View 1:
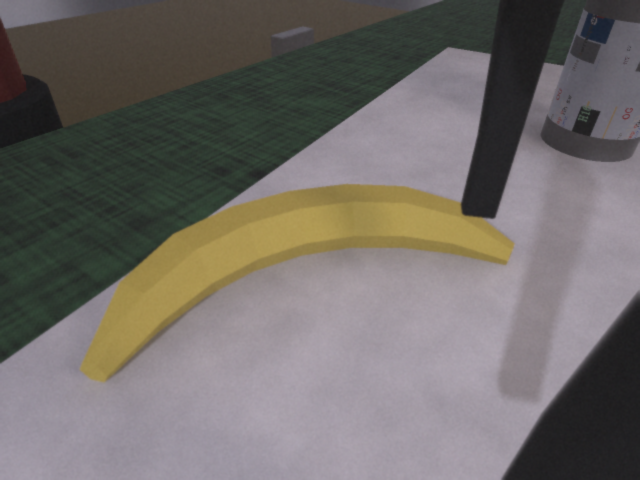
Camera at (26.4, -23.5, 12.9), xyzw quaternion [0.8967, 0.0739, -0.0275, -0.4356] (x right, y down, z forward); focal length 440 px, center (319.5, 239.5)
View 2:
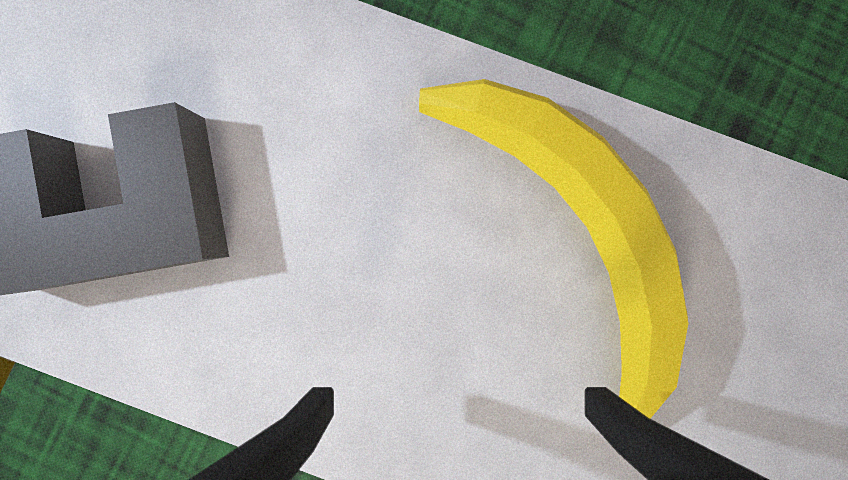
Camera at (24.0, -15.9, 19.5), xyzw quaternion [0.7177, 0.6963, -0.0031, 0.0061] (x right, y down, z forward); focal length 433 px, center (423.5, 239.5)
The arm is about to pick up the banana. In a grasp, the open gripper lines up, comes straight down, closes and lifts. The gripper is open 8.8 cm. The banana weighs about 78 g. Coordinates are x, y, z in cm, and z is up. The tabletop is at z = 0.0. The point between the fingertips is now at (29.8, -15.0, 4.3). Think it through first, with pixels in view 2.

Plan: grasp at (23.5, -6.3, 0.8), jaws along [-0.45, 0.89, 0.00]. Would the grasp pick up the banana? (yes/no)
Open fingertips: (562, 268) and (743, 170)
Their height above the table: 0.8 cm
Way in: clear.
The fingers overlap it by 1.8 cm from their tips.
Width at the pads: 2.9 cm
Once gripped, the pads press on it about 5° from head-on.
Weight: about 78 g
Center of mass: (594, 222), 1.6 cm horizontally from the middle of where it's gripped
The pads can hold that.
Answer: yes
